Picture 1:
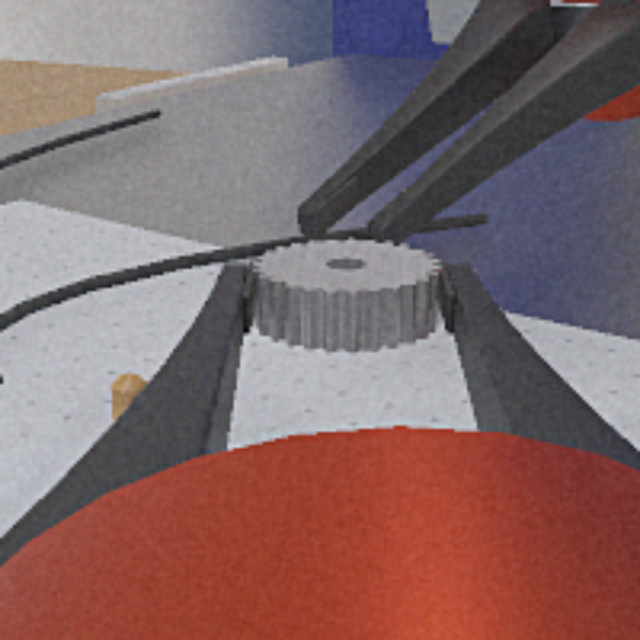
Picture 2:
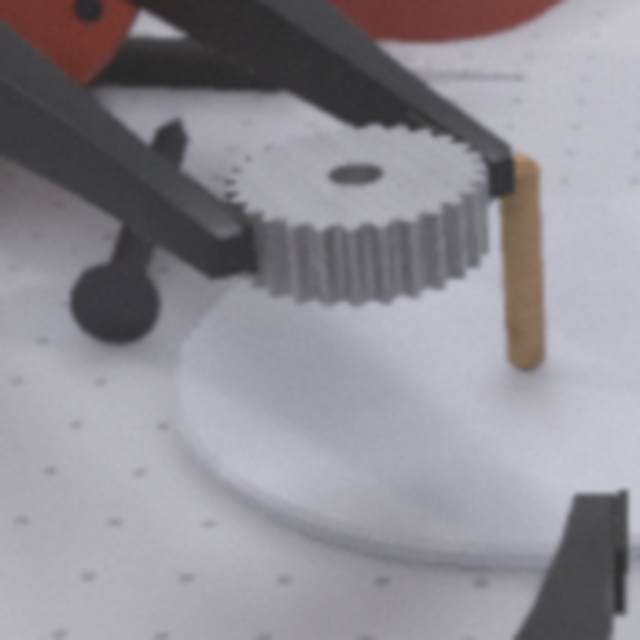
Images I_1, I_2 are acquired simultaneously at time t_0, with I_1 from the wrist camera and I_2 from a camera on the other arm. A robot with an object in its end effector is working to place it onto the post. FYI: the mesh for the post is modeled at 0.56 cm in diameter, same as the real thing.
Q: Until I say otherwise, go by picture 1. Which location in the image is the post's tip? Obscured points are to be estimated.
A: (129,376)

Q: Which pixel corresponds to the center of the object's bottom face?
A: (346,321)

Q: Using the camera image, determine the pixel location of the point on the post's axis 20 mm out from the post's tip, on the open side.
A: (123,247)

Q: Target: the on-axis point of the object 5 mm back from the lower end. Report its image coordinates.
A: (346,291)

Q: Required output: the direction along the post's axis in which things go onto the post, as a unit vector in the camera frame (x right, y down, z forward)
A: [0.00, 0.98, 0.20]

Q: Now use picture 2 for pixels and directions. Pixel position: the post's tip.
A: (518,157)

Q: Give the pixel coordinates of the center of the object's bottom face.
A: (362,249)

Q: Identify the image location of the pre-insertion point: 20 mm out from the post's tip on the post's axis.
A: (511,12)

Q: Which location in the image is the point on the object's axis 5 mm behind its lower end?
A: (358,210)

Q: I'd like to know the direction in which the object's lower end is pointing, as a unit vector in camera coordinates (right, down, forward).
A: [0.01, 0.89, 0.46]

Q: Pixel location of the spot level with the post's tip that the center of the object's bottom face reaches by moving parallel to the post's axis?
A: (363,271)

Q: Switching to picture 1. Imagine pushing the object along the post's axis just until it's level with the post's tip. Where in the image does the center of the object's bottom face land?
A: (346,337)

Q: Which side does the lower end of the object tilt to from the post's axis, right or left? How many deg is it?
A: 0°

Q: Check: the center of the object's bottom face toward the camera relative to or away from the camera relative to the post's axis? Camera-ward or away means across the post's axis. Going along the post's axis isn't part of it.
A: Away

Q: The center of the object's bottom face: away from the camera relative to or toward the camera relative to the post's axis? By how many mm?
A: 15 mm away

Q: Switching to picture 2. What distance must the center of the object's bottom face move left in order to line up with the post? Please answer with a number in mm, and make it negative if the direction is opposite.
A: -20

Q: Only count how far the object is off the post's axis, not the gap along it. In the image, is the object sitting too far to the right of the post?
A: No
